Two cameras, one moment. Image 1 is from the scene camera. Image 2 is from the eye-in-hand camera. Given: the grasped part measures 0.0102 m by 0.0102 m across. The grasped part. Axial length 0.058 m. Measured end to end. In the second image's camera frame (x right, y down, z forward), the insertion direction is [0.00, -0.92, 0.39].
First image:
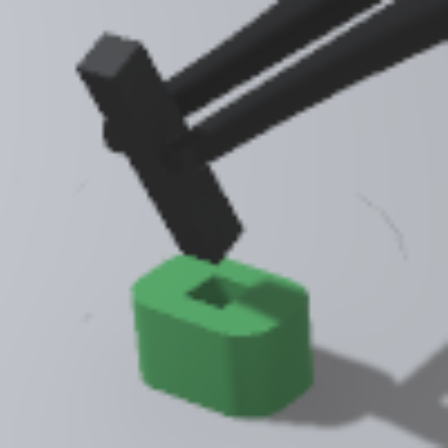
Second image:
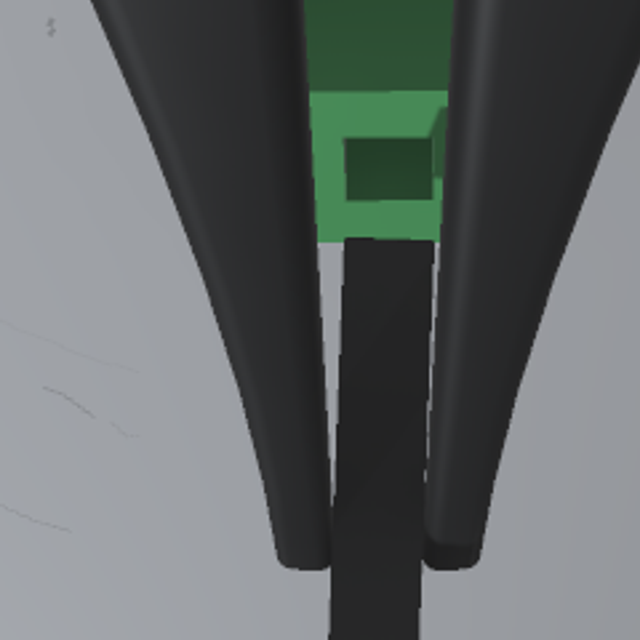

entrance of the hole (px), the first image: (217, 291)
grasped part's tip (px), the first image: (213, 242)
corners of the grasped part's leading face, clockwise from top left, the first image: (208, 219), (245, 230), (219, 266), (182, 254)
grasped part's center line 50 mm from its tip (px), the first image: (124, 83)
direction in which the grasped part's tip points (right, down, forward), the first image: [0.26, 0.58, 0.77]
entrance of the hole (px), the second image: (389, 169)
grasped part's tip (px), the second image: (389, 250)
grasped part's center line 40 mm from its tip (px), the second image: (376, 596)
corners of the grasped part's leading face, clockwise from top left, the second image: (343, 236), (434, 239), (432, 264), (346, 261)
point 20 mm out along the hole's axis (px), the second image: (389, 307)
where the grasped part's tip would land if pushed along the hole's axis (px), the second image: (389, 169)
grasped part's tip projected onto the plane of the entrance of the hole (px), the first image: (218, 291)
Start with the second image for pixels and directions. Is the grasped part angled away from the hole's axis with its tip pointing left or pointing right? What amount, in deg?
right, 2 degrees
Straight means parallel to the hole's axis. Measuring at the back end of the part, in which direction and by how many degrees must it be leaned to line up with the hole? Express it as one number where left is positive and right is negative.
-2°
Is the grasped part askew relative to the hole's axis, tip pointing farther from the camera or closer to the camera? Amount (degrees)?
closer, 23 degrees
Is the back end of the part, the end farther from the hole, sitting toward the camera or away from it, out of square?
Away from it
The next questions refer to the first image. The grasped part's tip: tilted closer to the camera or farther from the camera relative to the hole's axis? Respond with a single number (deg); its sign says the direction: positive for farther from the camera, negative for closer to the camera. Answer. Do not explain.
16
